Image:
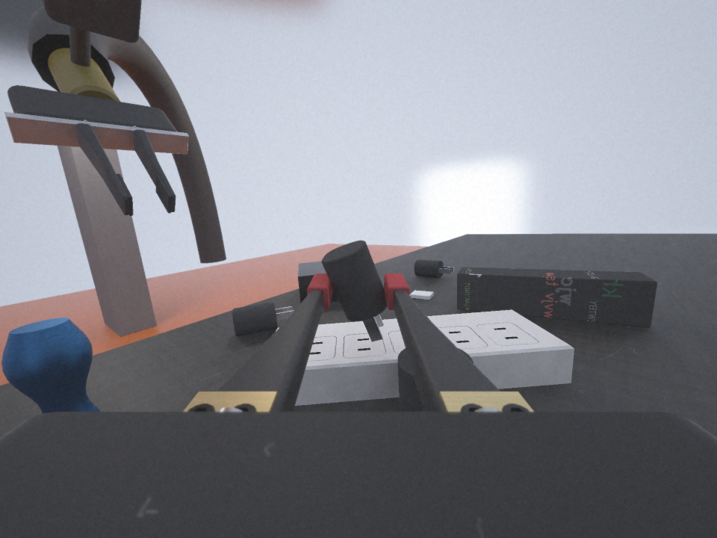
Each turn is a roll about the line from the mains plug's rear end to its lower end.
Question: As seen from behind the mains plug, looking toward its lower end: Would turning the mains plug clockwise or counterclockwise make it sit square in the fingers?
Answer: Counterclockwise
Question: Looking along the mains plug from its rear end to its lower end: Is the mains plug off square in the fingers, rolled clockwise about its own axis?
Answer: Yes
